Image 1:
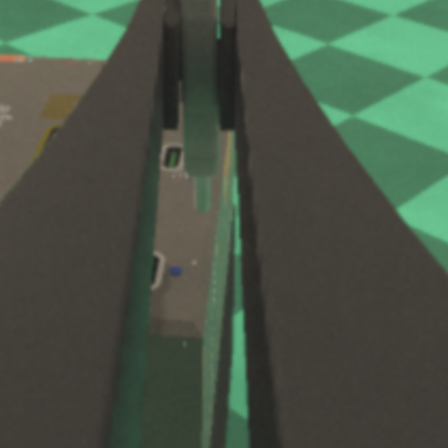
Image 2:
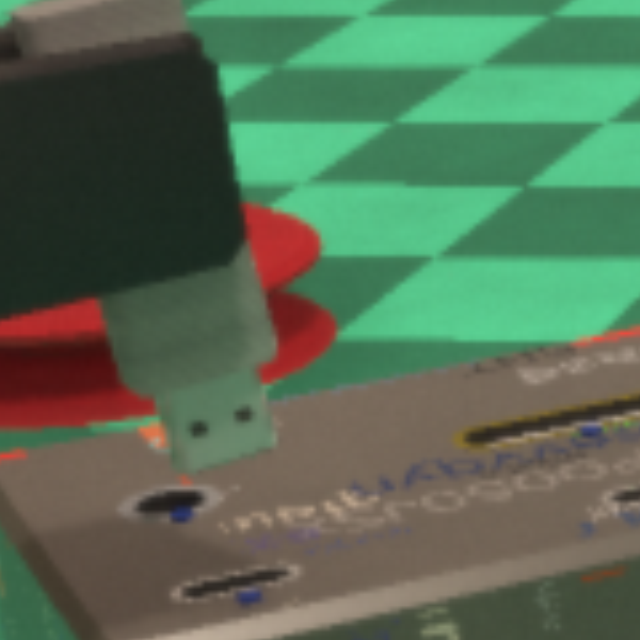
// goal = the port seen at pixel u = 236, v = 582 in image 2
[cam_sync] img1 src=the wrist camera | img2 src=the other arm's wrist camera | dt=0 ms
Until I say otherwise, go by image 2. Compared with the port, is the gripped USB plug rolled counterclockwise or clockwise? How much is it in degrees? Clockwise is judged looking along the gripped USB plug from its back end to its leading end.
Counterclockwise, 4°

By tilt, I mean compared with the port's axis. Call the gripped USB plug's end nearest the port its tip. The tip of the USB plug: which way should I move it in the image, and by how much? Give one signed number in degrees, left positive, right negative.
5°

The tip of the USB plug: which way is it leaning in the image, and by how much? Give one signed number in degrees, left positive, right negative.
-5°

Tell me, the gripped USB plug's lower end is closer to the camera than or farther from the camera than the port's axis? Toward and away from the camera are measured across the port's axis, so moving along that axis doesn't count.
Closer
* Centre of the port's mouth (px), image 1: [147, 270]
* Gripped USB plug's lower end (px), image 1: [202, 196]
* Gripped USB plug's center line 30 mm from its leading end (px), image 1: [199, 15]
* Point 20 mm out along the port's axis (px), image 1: [147, 151]
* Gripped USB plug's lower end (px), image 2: [227, 458]
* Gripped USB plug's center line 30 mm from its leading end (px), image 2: [115, 72]
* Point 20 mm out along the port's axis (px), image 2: [188, 344]
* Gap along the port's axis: 13 mm
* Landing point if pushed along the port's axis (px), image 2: [259, 616]
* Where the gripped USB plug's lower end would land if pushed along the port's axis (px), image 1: [201, 275]

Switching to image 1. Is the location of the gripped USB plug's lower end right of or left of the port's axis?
Right

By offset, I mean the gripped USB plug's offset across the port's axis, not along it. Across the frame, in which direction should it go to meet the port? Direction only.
left

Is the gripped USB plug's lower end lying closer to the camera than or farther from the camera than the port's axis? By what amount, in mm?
Closer, 1 mm

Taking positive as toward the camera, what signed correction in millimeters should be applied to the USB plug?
-1 mm
